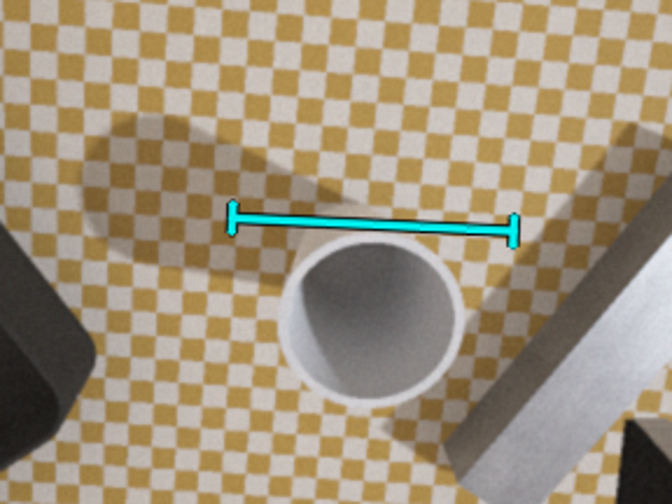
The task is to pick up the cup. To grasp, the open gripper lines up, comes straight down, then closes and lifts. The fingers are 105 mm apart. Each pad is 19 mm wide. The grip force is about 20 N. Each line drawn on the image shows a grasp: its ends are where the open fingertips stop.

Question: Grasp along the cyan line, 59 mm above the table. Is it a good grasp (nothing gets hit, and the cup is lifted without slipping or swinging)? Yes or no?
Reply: No
